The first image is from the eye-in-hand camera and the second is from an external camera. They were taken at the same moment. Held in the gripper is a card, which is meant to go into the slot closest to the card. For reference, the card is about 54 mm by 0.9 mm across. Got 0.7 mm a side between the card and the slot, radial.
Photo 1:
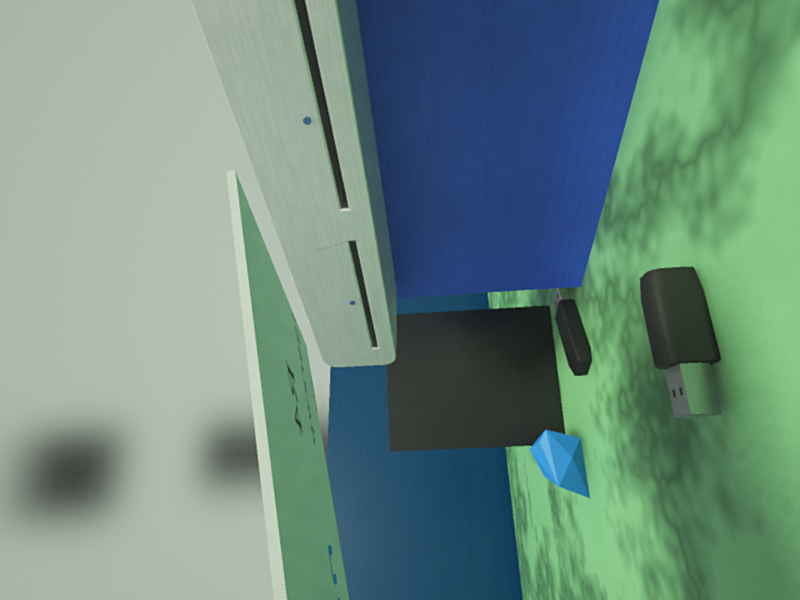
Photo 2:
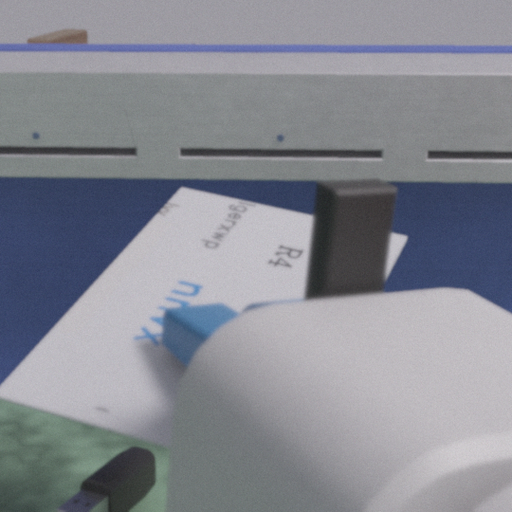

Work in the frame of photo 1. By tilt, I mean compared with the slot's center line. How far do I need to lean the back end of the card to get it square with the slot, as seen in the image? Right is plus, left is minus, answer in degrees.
-18°
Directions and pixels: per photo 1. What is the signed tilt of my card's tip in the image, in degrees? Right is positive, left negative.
-18°
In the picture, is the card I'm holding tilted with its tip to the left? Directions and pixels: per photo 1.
Yes
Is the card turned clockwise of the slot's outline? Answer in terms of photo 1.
Yes.
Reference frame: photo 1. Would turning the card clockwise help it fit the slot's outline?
No.
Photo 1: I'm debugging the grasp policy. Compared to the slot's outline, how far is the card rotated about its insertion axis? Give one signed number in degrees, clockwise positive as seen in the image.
5°
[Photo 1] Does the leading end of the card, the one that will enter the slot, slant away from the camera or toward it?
toward
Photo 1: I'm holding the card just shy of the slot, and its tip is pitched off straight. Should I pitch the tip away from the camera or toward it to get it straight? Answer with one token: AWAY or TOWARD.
AWAY
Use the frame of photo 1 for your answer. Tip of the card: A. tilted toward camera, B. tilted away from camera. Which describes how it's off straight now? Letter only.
A
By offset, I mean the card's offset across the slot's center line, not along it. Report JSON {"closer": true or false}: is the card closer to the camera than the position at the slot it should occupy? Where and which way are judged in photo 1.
{"closer": true}
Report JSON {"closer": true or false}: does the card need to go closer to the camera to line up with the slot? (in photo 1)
{"closer": false}
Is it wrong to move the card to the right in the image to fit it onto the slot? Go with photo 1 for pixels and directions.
No
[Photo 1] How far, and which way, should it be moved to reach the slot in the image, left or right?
1.6 mm right
